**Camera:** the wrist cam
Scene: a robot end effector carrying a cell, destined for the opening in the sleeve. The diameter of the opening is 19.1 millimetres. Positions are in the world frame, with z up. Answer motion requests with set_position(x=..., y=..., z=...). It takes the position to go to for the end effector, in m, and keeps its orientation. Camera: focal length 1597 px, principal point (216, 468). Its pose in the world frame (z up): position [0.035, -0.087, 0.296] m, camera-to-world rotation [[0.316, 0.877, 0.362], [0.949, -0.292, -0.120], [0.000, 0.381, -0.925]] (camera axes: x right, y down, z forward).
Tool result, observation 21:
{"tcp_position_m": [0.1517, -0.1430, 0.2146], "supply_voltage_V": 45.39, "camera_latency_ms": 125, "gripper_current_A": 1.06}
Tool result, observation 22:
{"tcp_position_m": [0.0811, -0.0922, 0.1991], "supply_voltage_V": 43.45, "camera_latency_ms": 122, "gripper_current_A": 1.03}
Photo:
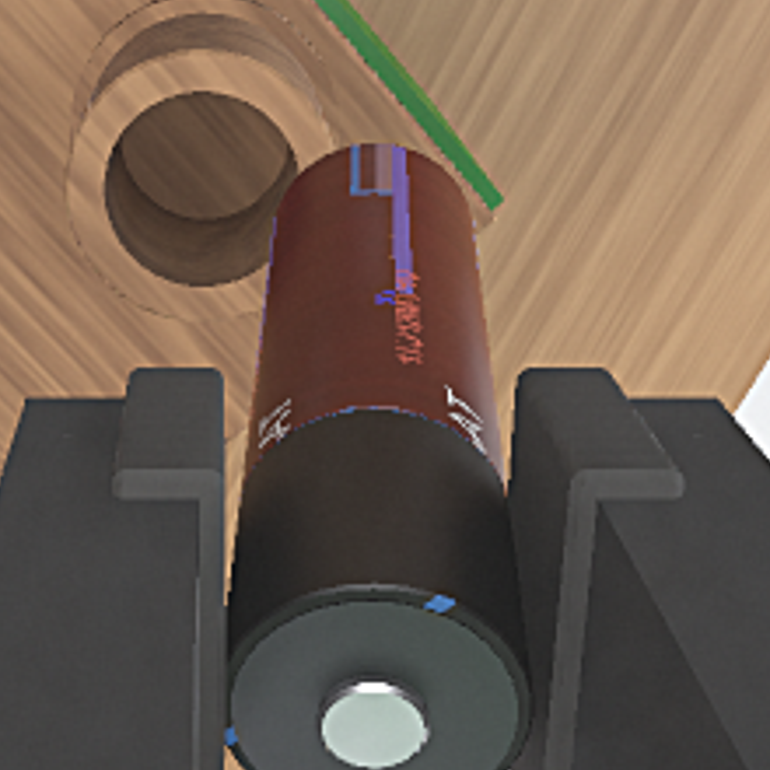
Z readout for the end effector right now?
0.1991 m
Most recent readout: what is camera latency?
122 ms
